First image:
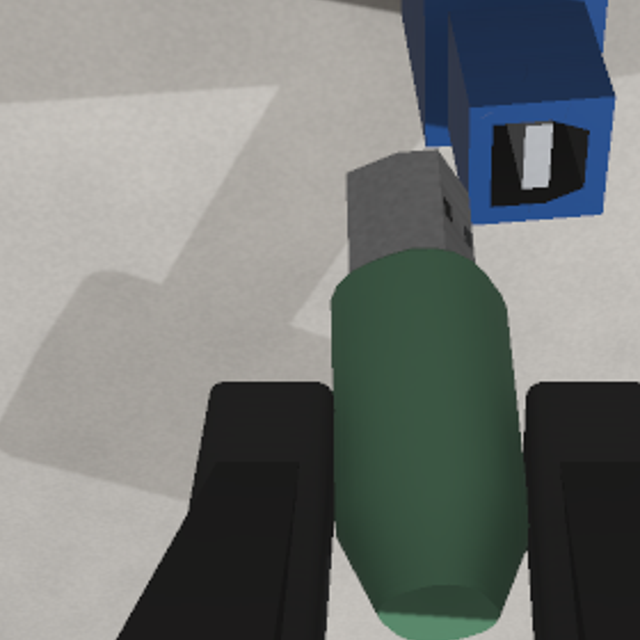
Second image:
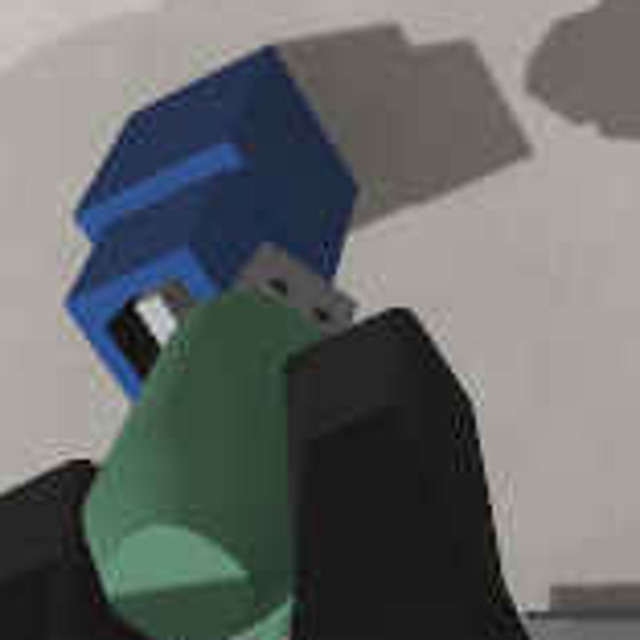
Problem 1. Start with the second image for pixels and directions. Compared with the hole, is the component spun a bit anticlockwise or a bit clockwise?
anticlockwise
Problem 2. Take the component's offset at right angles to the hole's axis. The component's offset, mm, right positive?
7.4 mm
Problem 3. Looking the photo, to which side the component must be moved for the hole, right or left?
Left
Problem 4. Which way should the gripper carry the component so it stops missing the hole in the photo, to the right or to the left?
It should carry it to the left.
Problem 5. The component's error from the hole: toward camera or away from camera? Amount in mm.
Toward camera, 7.5 mm.
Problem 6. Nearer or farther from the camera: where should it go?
farther
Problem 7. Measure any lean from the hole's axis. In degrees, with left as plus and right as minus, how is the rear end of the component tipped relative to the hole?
+2°
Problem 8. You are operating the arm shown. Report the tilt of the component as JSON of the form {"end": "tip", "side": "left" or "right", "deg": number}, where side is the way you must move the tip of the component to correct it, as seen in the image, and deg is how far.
{"end": "tip", "side": "left", "deg": 2}
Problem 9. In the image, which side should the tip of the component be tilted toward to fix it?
Left
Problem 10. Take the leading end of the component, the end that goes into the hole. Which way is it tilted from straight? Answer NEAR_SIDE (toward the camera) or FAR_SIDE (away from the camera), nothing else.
FAR_SIDE
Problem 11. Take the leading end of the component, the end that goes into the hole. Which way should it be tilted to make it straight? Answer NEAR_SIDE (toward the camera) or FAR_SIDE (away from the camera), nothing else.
NEAR_SIDE
